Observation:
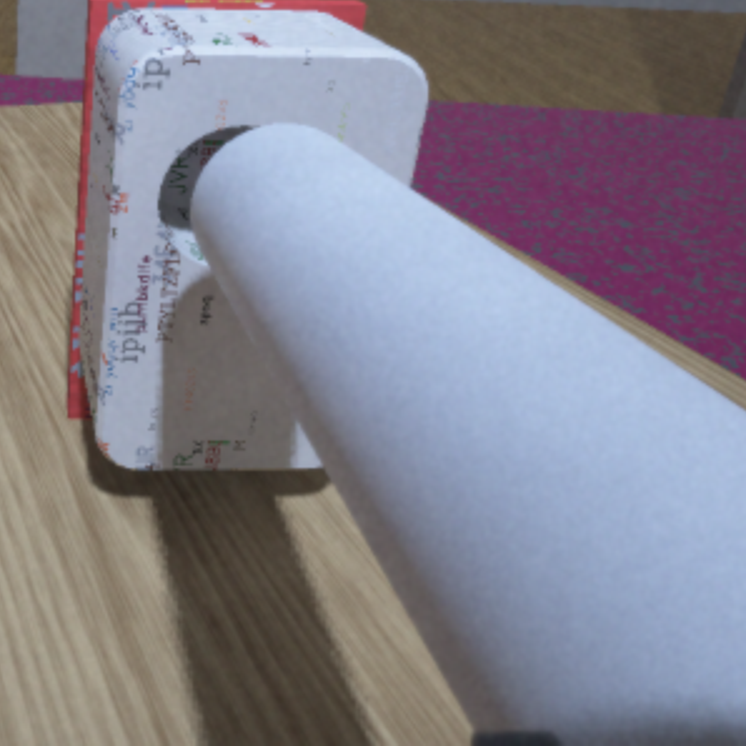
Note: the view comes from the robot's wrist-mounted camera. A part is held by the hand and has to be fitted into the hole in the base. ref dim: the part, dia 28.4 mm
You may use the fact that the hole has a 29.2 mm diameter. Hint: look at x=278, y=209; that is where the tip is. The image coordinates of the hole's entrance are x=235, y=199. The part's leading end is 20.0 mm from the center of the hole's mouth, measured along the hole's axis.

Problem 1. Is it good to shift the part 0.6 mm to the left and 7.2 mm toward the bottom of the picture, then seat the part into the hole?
Not yet. Tilt the part's rear end 6 deg toward the bottom of the picture, pivoting on its tip. Then make that move, and guide it straight in.
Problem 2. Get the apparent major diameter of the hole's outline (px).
159 px
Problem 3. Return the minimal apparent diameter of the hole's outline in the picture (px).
138 px
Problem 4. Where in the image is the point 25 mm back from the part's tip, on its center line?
x=335, y=270
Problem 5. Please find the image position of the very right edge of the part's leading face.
x=366, y=208
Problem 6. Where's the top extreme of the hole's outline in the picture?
x=243, y=125
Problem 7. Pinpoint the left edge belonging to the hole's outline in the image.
x=158, y=200
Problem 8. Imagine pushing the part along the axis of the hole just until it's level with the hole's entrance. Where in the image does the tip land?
x=242, y=163
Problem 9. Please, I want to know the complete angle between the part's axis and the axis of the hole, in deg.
6 deg
